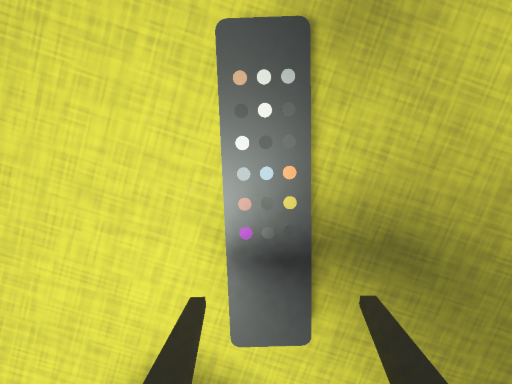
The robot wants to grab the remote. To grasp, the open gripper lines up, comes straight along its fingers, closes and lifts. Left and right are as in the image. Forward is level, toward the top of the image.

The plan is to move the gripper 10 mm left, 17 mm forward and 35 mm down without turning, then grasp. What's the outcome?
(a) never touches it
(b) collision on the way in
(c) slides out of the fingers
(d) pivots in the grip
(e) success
a

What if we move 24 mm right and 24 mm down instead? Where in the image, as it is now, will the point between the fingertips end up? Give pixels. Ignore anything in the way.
(327, 274)

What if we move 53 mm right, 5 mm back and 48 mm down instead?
(367, 264)

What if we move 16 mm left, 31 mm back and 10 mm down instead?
(244, 350)

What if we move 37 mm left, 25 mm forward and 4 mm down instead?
(191, 237)
